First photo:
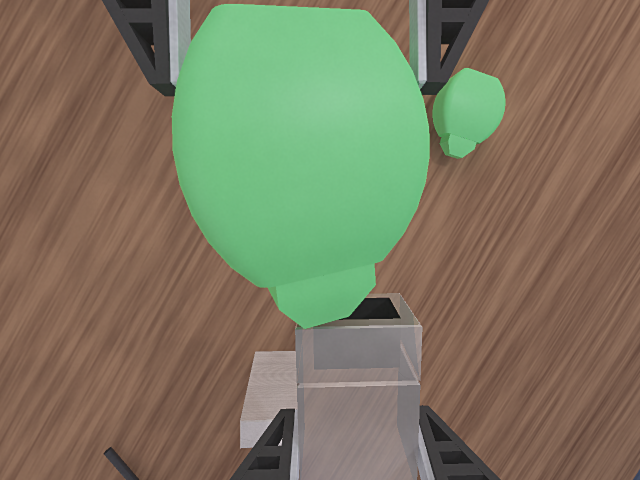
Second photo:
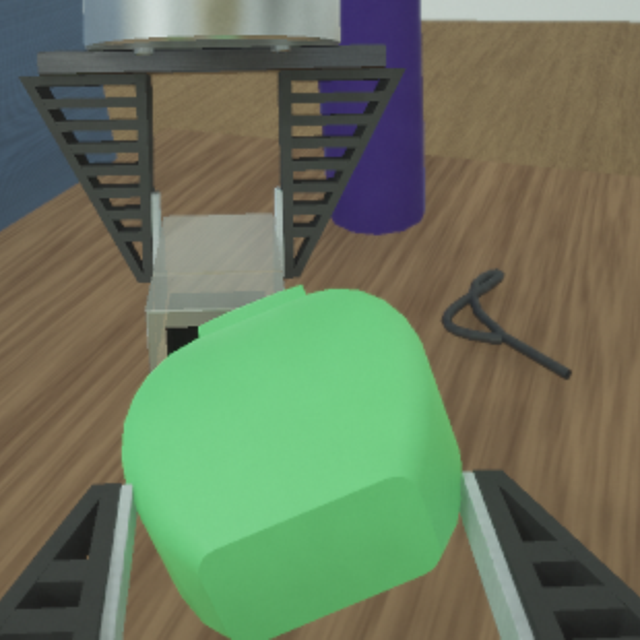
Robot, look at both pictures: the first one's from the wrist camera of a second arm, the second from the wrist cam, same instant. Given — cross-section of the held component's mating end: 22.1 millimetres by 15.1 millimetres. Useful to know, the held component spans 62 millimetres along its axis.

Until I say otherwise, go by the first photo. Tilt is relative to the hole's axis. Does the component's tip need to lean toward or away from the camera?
It needs to lean toward the camera.
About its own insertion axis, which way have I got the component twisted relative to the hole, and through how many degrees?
Counterclockwise, through 20 degrees.
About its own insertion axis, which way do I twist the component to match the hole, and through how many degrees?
Clockwise, through 20 degrees.
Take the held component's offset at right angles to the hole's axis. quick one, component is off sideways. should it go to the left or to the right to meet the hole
to the right
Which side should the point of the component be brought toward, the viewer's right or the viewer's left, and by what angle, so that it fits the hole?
The viewer's left, 5°
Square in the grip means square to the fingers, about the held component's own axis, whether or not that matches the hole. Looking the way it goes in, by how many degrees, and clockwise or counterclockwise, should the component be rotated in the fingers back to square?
It should be rotated 20° clockwise back to square.
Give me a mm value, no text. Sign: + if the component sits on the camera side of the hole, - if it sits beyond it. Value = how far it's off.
11.7
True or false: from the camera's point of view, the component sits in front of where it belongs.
True
